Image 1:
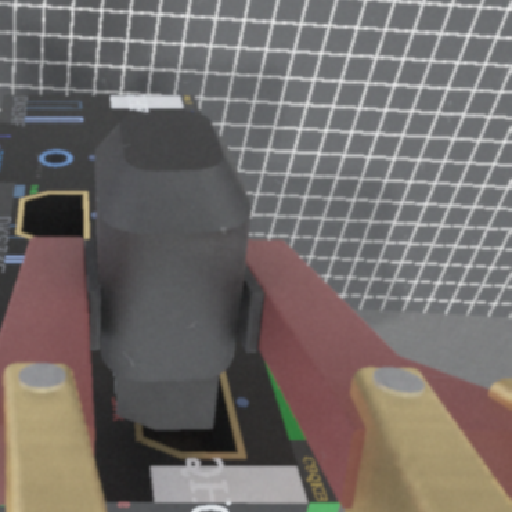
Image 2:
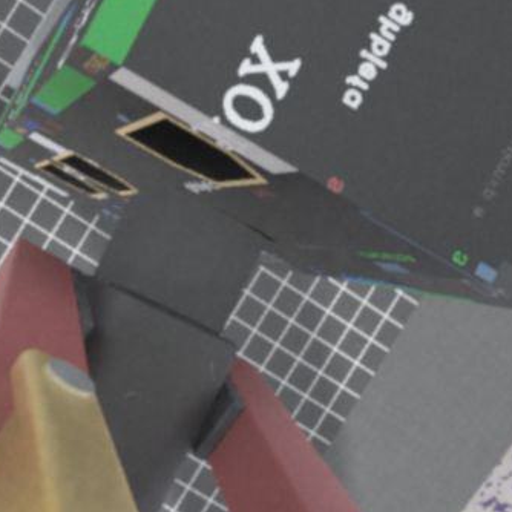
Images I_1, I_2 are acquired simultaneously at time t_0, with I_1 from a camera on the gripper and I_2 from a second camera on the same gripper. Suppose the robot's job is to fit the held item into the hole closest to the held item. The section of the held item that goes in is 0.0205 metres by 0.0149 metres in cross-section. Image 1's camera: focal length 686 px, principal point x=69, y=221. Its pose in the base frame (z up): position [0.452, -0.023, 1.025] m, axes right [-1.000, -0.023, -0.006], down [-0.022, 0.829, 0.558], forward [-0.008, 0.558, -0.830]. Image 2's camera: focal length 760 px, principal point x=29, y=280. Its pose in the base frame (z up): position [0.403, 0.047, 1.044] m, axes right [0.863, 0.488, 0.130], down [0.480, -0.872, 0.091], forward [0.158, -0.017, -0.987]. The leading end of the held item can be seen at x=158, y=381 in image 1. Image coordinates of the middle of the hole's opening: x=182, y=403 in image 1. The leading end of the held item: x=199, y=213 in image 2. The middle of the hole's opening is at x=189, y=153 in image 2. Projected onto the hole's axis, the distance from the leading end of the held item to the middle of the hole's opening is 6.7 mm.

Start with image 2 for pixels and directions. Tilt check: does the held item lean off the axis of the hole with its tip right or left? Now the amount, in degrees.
2° left
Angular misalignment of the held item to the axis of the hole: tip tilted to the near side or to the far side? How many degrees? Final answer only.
1° to the near side
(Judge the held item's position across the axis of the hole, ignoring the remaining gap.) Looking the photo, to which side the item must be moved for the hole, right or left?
Left
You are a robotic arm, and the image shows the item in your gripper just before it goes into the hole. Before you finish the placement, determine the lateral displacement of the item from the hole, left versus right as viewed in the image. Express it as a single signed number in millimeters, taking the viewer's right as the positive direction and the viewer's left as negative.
+5 mm
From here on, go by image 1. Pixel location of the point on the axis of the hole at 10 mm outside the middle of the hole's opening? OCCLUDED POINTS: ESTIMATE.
x=188, y=363
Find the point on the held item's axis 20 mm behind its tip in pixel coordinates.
x=162, y=291
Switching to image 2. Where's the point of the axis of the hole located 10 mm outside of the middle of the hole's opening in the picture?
x=155, y=217
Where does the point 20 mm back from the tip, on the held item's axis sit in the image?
x=136, y=343
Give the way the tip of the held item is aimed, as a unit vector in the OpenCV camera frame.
[0.43, -0.90, -0.02]
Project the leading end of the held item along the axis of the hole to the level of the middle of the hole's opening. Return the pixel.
x=222, y=170
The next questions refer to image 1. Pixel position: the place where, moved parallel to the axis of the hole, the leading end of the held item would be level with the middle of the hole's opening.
x=156, y=408
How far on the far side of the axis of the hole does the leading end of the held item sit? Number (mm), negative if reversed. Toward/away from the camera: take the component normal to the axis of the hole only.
-2
